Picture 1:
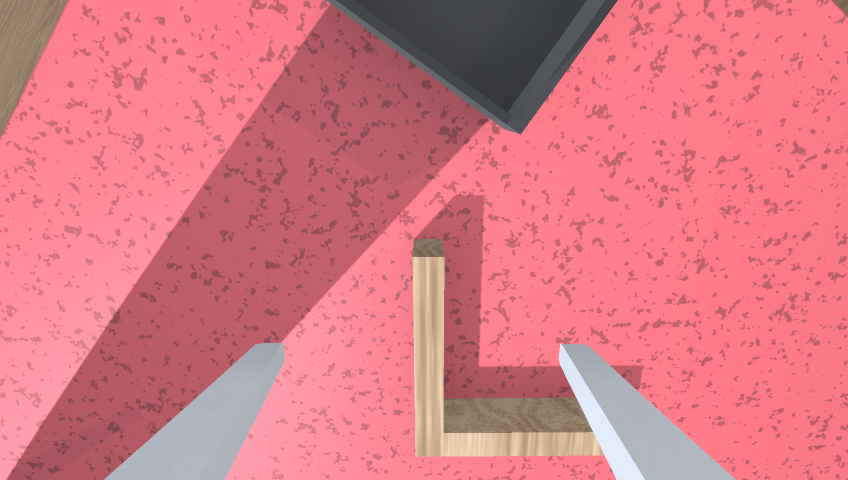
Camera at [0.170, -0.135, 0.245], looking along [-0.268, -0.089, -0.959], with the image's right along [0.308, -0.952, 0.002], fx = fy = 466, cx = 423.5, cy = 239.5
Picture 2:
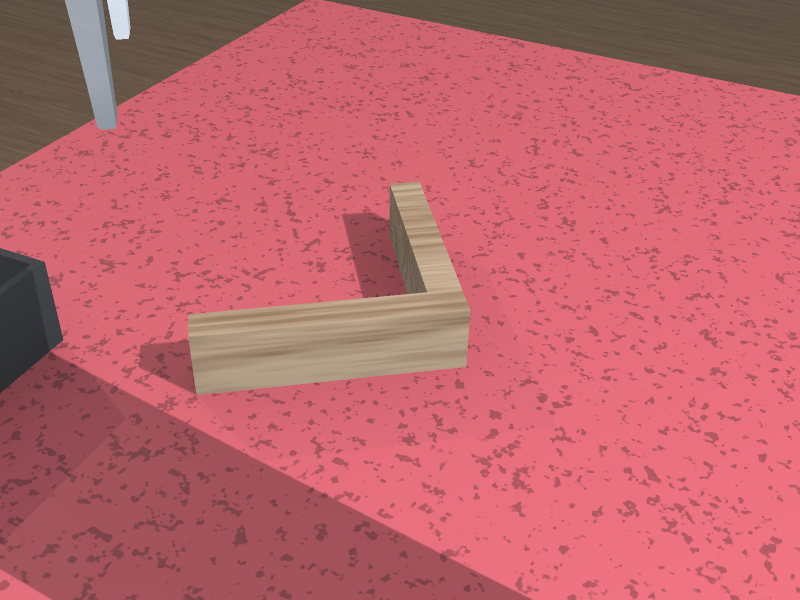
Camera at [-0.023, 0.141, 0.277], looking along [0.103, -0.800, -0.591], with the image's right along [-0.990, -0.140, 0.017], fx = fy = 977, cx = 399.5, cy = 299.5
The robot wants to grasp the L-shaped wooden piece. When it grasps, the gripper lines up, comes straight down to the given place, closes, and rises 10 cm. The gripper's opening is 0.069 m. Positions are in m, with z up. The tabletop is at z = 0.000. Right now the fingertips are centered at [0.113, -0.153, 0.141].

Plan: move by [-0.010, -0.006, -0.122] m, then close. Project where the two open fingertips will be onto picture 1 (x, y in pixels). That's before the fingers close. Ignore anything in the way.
[359, 248] and [495, 249]

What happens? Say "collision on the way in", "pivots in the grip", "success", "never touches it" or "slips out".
success

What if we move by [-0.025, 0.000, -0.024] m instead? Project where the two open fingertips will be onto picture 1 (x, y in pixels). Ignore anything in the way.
[288, 378] and [507, 379]

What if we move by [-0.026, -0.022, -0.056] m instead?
[365, 348] and [544, 349]

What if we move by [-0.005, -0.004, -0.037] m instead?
[324, 310] and [533, 311]
